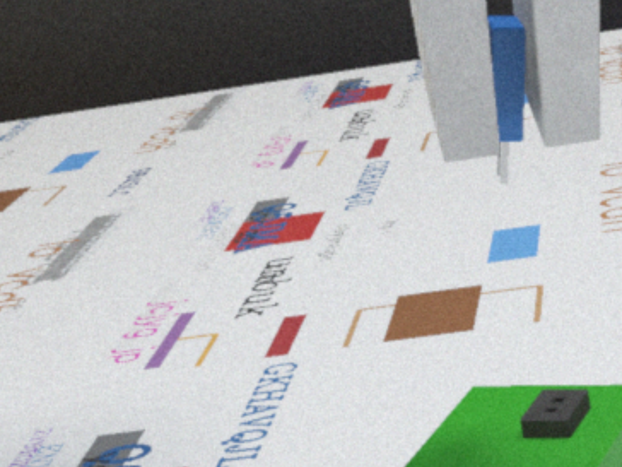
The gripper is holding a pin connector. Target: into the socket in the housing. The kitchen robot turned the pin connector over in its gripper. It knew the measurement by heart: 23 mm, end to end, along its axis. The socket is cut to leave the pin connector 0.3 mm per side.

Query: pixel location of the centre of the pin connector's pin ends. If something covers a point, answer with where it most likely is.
(502, 179)

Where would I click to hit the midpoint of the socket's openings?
(554, 404)

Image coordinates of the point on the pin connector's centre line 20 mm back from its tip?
(505, 40)

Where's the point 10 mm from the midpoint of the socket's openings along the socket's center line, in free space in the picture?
(543, 340)

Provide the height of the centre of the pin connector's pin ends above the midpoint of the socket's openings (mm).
36 mm

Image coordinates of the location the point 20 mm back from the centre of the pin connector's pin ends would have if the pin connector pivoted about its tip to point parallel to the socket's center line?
(478, 41)

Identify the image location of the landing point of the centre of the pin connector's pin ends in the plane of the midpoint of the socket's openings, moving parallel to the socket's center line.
(543, 420)

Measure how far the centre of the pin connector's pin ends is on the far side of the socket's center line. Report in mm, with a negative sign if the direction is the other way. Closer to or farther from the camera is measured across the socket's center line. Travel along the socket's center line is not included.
-5

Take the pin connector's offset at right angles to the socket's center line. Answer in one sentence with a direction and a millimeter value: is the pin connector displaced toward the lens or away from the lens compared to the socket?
It is displaced 5 mm toward the lens.

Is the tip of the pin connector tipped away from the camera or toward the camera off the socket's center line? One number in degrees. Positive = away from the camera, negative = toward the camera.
3

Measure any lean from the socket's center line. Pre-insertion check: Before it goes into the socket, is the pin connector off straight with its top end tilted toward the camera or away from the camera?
Its top end is tilted 3° toward the camera.

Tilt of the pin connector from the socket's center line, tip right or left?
Left

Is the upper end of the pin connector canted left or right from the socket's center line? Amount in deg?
Right, 11°

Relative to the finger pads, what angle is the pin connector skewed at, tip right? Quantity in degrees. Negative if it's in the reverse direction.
-8

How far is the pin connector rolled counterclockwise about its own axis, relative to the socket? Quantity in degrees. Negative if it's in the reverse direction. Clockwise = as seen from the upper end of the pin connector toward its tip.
27

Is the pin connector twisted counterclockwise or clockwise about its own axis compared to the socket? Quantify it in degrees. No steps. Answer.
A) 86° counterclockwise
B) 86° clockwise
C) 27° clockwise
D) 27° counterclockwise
D

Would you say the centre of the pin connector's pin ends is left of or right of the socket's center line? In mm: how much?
Left, 2 mm

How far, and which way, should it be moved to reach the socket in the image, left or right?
2 mm right

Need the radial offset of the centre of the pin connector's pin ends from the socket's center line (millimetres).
5 mm
